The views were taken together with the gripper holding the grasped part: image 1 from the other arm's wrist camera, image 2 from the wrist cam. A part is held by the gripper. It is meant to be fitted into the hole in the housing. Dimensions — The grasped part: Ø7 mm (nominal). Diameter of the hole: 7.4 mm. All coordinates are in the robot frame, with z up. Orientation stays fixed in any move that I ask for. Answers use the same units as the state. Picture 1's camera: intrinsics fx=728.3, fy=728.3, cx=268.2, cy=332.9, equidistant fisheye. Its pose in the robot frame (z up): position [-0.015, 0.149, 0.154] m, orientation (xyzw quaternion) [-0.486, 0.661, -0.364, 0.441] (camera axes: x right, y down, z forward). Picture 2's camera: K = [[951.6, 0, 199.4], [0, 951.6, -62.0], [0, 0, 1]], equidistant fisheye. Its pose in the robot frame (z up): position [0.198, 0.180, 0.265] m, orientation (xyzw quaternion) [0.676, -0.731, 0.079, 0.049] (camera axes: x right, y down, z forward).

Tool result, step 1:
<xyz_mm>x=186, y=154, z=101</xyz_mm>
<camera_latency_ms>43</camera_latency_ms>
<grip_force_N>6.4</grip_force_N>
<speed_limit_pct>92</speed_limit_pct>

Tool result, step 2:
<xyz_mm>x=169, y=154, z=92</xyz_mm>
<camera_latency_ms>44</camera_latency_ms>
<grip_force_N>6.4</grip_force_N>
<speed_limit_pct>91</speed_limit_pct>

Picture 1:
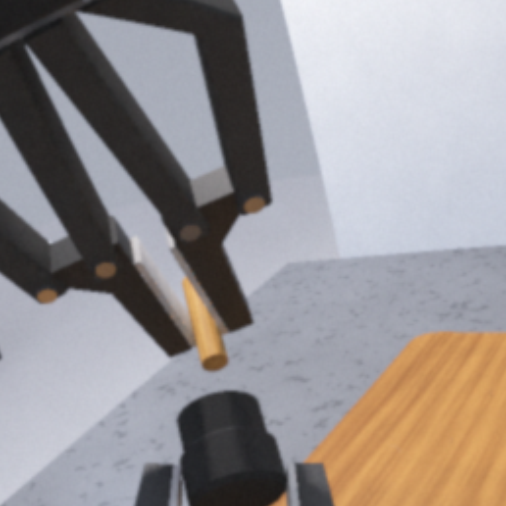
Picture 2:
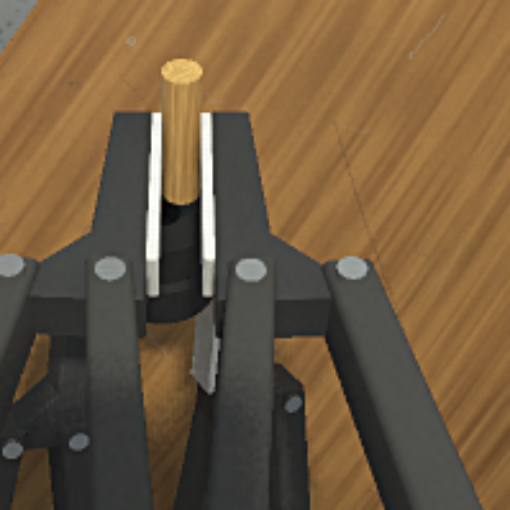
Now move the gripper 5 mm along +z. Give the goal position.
x=169, y=154, z=97
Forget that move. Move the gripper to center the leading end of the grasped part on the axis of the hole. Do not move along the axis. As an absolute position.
x=172, y=157, z=87
